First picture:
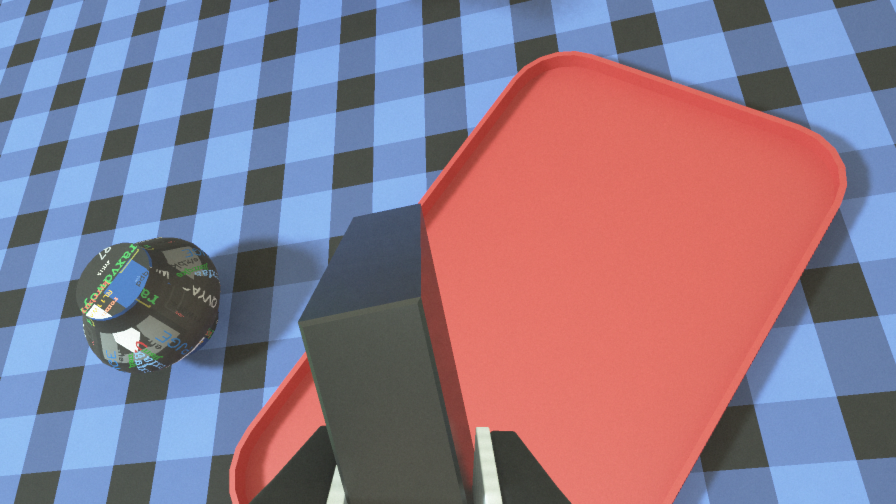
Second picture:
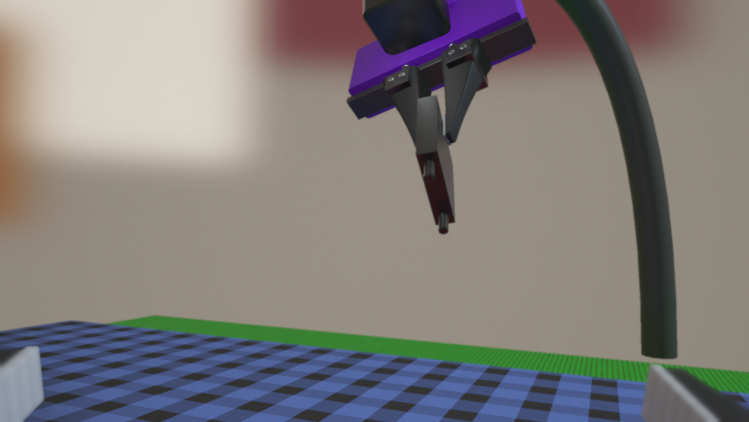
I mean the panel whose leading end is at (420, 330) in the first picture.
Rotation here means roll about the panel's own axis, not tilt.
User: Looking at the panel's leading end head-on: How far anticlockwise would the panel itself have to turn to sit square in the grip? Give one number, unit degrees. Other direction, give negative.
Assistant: +14
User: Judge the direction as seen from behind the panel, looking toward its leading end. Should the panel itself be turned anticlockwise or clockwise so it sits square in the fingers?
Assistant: Clockwise
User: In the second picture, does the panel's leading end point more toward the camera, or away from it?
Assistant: Toward
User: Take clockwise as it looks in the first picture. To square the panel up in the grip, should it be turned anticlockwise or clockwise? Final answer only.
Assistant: Clockwise
